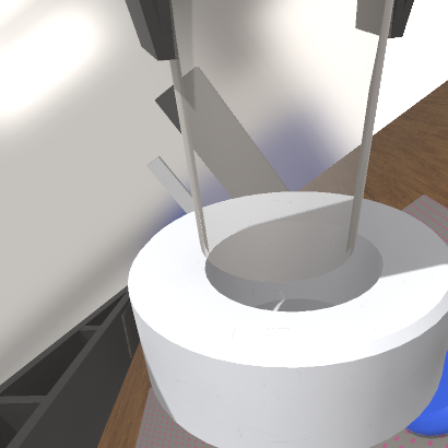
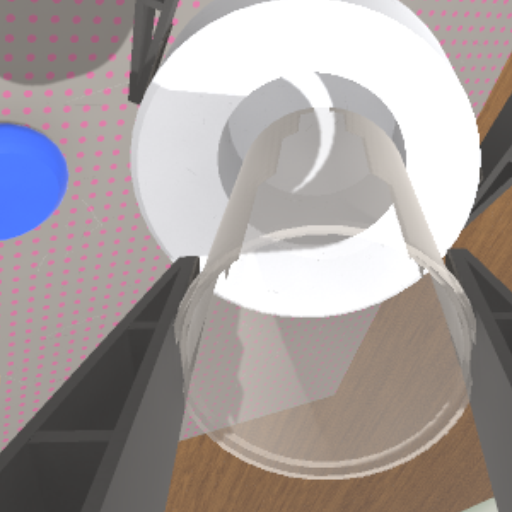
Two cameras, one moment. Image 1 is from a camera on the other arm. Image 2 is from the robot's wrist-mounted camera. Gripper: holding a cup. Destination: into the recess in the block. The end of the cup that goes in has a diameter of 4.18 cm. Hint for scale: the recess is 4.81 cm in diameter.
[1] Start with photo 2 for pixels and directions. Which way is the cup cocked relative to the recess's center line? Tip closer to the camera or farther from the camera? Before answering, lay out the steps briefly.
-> Tip at x=322, y=187
50 mm back along its center line: x=323, y=289
If it were straight, that would be at x=326, y=302
The difference has a component of 12.6 px closer to the camera
At about 4.26 px/mm, that's 12.6 / 4.26 = 3.0 mm
Its rear end leans asin(3.0 / 50) = 3° that way, so its tip points farther from the camera
So: Farther
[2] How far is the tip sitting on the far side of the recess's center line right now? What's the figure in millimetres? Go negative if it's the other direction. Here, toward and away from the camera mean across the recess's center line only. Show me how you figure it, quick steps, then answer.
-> Photo 2: tip at x=322, y=187, recess at x=311, y=164
Photo 1: tip at x=278, y=237, recess at x=293, y=259
Let g be the gap along the axis, d the offset away from photo 2's camera, and s the offset to the right in photo 2
s ≈ 2.7 mm
In photo 2 it looks 5.9 mm out along the axis: 0.42 g + 0.91 d - 0.01 s = 5.9
In photo 1 it looks 6.1 mm out along the axis: 0.86 g + 0.45 d - 0.21 s = 6.1
Solving: g = 5.7 mm, d = 3.9 mm
So: 3.9
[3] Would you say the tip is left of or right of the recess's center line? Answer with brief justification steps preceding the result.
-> Tip at x=322, y=187, recess at x=311, y=164
Gap along the axis ≈ 5.6 mm
Pushed straight in, it lands at x=322, y=177
Its miss has a component of 10.4 px right
Scale that way ≈ 3.9 px/mm
Offset = 10.4 / 3.9 = 2.7 mm
So: Right
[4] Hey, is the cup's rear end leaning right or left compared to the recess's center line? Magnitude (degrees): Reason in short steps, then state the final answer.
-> Tip at x=322, y=187
50 mm back along its center line: x=323, y=289
If it were straight, that would be at x=326, y=302
The difference has a component of 2.2 px left
At about 5.16 px/mm, that's 2.2 / 5.16 = 0.4 mm
Its rear end leans asin(0.4 / 50) = 0° that way
So: 0°
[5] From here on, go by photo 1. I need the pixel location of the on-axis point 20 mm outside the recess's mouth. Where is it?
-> x=292, y=190
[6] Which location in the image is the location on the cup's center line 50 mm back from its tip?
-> x=277, y=31
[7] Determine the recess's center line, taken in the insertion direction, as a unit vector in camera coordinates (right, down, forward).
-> [0.02, 0.84, 0.54]
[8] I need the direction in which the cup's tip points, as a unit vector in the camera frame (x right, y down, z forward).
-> [-0.01, 0.81, 0.58]
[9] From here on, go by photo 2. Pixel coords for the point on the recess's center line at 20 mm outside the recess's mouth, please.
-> x=311, y=200
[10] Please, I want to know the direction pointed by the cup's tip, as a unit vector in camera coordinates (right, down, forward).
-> [0.02, -0.47, 0.88]
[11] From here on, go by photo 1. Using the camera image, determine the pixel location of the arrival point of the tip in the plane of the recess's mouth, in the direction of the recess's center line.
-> x=278, y=255
